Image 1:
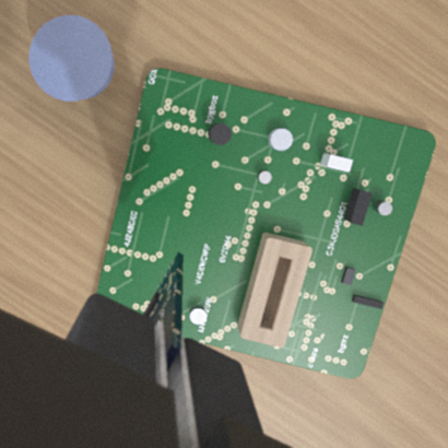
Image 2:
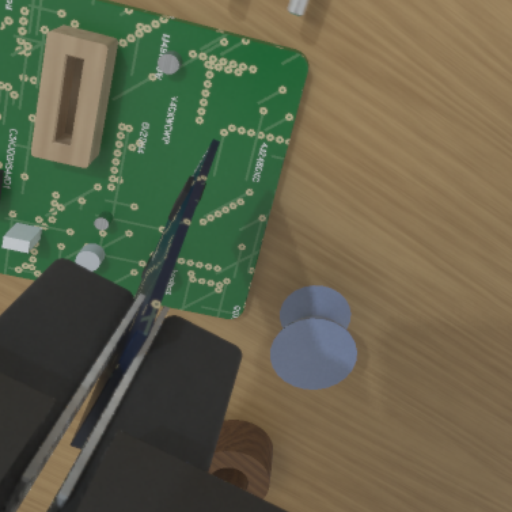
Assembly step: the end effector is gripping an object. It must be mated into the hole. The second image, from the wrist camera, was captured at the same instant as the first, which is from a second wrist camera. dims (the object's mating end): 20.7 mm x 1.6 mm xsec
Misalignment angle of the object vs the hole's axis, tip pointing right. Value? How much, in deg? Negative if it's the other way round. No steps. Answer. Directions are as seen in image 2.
-2
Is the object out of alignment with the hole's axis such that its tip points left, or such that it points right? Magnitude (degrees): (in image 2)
2° left
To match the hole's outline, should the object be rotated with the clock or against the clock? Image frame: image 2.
against
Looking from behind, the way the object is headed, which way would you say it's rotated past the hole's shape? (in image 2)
Clockwise.
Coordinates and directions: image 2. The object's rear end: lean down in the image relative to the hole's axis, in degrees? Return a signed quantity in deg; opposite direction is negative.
1
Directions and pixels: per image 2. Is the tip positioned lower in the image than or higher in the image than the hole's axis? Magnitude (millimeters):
10.7 mm lower
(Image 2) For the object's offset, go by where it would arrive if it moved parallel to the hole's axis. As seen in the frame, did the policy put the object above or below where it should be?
Below
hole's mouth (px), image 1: (275,293)
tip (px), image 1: (162,285)
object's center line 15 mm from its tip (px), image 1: (158,306)
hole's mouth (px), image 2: (68,102)
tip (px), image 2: (195,177)
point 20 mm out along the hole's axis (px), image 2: (26,133)
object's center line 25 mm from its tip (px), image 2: (167,246)
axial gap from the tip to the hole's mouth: 20.6 mm
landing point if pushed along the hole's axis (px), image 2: (213,140)
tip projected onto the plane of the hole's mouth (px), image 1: (163,263)
